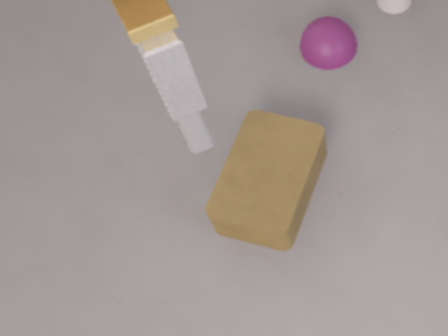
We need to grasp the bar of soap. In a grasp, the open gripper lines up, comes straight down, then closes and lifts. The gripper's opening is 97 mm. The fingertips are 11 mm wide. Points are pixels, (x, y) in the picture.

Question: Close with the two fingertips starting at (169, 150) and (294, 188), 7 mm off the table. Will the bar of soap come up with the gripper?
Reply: No
